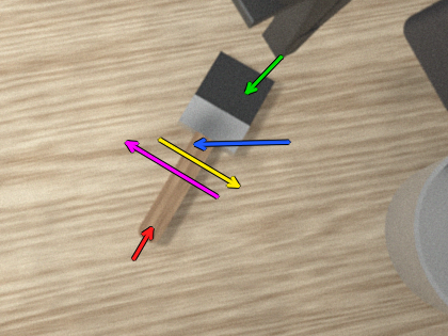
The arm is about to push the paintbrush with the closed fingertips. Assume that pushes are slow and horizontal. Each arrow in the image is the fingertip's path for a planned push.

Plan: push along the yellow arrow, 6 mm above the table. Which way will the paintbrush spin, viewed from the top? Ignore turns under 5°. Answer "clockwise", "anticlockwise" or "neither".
anticlockwise
